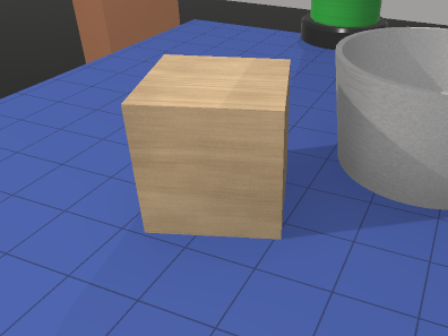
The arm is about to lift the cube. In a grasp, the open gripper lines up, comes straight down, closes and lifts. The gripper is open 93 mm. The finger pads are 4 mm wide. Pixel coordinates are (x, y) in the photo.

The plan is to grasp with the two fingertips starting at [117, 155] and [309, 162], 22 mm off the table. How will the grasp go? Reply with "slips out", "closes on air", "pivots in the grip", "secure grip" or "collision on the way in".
secure grip
